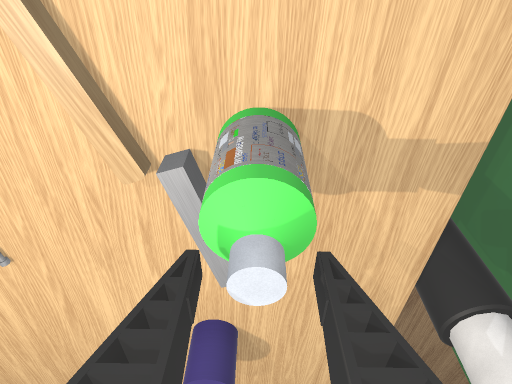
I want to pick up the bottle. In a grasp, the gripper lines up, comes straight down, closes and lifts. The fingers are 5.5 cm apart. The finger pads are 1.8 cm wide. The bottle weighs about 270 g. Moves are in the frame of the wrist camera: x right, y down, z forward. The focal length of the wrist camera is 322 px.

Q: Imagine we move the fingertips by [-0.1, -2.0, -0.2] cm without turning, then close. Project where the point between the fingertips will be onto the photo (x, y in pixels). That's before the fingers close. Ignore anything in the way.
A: [256, 221]

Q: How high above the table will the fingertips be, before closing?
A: 11.5 cm

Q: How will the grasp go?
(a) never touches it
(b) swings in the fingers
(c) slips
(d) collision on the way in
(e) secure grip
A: c
